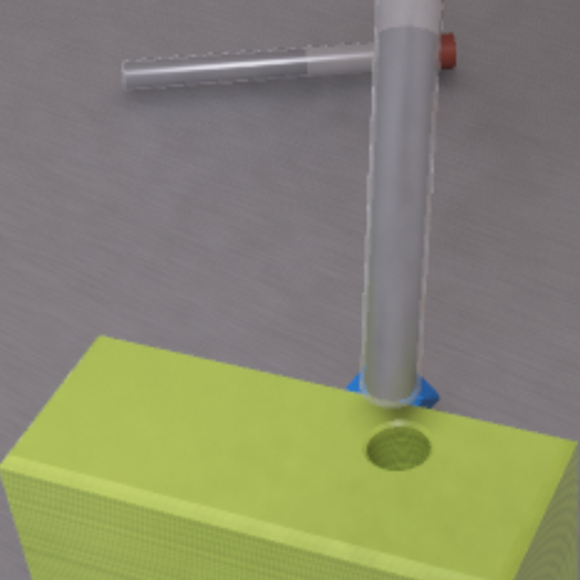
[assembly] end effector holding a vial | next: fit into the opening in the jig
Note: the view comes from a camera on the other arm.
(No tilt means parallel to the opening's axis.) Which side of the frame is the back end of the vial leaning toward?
Right
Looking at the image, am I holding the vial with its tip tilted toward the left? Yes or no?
Yes
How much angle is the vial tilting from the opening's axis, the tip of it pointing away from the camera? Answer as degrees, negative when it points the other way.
-13
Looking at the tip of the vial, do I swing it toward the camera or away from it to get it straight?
Away
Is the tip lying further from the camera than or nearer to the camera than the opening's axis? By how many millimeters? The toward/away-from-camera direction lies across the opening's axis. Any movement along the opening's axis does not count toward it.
nearer, 0.5 mm
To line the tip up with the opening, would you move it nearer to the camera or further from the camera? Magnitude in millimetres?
further, 0.5 mm
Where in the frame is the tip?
(389, 394)
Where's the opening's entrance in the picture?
(398, 445)
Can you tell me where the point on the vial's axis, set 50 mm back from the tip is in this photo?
(406, 63)
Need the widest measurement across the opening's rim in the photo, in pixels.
64 px
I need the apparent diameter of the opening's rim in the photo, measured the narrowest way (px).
44 px
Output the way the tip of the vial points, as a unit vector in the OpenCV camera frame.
[0.01, 0.88, 0.48]
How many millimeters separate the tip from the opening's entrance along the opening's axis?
10.8 mm
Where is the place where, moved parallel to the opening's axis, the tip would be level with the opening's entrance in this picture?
(394, 447)
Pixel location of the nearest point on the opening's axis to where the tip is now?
(393, 392)
